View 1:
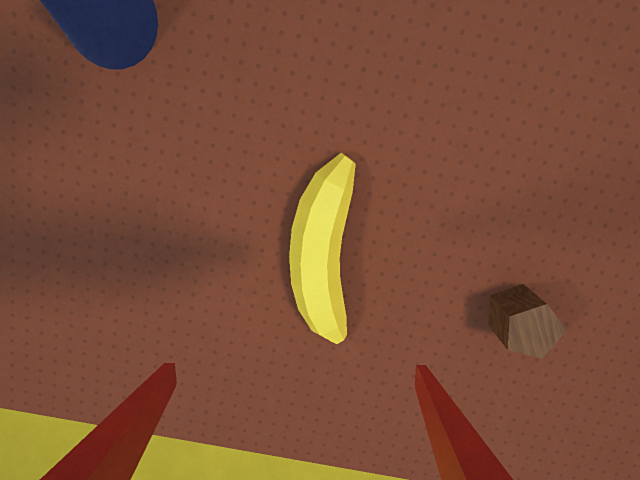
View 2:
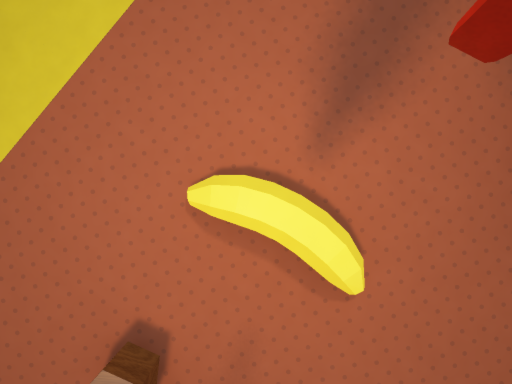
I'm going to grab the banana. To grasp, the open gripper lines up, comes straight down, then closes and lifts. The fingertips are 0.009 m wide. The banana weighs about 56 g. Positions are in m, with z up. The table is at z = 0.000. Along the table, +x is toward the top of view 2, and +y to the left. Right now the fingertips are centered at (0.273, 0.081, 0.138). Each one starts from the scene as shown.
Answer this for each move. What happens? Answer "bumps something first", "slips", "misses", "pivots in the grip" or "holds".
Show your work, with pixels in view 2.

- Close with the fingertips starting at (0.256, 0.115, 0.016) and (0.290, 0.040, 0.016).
Open fingertips: (232, 240) and (359, 183)
Their height above the table: 0.016 m
Way in: clear.
The fingers overlap it by 0.011 m from their tips.
They meet a corner or a slope.
That's too steep for friction to hold.
Answer: slips

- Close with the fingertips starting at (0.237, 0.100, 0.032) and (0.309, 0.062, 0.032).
Open fingertips: (258, 282) and (329, 146)
Their height above the table: 0.032 m
Way in: clear.
Between the pads: nothing. They close 0.005 m short of it.
Answer: misses
